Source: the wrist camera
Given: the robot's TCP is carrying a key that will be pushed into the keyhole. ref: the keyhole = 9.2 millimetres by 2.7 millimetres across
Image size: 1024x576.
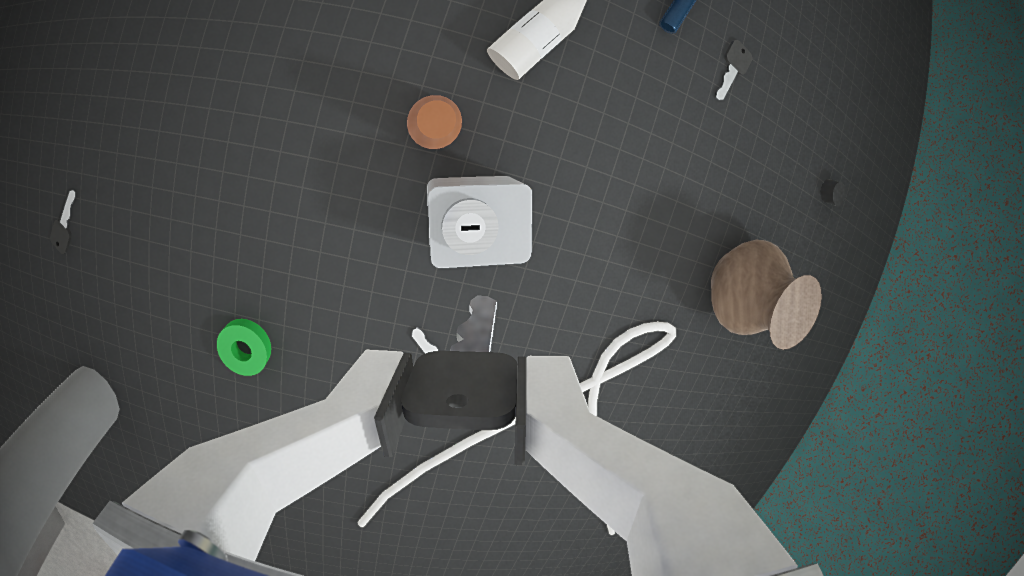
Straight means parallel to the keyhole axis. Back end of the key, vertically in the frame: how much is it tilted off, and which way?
2.6°, down
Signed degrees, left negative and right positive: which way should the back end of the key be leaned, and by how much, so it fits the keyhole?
+13.7°
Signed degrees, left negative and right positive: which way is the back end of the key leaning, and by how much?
-13.7°
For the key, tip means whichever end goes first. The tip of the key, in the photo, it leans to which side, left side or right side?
right
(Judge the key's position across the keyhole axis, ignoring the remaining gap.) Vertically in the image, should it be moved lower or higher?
Higher
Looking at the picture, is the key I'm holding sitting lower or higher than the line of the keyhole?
lower
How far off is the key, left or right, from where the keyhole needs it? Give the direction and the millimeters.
6.9 mm left
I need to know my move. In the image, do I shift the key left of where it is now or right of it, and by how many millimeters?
Right of it, 6.9 mm
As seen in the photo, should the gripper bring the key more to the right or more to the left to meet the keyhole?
It should bring it more to the right.
